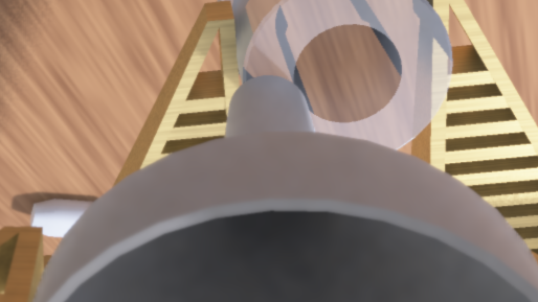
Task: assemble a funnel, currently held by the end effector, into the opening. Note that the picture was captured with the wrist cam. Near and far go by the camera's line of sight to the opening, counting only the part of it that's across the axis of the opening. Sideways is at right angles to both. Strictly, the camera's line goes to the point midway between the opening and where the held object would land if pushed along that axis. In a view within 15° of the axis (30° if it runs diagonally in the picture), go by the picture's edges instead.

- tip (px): [267, 111]
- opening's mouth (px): [347, 74]
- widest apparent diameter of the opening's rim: 110 px
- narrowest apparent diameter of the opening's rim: 96 px
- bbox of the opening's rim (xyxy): [293, 24, 401, 122]
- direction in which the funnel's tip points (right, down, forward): [0.11, -0.35, 0.93]
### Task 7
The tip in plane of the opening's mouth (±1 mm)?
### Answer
yes
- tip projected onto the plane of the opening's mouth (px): [267, 109]
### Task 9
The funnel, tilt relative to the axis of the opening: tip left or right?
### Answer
right
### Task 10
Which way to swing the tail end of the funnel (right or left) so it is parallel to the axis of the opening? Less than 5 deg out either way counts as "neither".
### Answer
neither
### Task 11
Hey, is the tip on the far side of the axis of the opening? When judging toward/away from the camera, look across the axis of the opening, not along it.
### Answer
yes
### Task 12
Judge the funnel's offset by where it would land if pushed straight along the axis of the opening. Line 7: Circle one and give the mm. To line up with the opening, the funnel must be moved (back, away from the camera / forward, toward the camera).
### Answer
Forward, toward the camera, 1 mm
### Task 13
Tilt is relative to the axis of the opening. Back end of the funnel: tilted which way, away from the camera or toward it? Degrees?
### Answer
Toward the camera, 4.2°
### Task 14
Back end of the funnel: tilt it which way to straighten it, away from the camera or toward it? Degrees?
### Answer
Away from the camera, 4.2°
